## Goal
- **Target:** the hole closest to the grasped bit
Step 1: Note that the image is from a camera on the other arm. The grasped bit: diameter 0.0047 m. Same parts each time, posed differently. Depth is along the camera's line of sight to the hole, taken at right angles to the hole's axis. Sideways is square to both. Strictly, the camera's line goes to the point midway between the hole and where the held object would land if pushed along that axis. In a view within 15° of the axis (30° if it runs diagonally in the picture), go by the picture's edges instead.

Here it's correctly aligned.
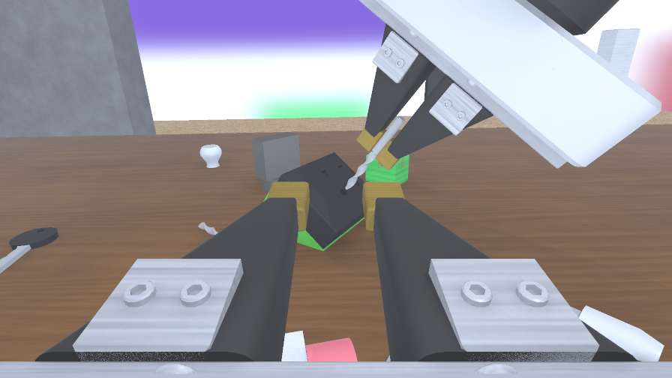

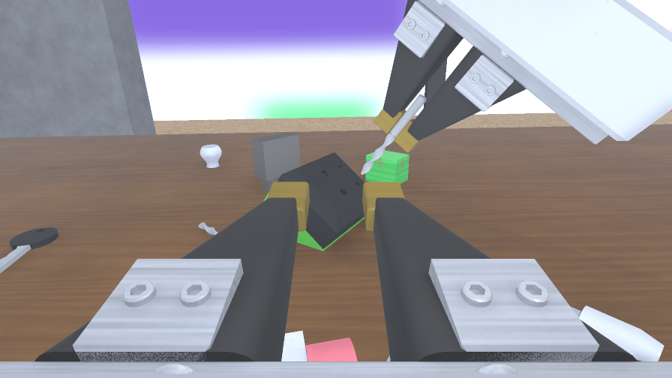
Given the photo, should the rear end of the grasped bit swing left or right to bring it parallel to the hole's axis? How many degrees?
0°
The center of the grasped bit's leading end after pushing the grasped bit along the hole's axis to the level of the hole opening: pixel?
[346, 193]
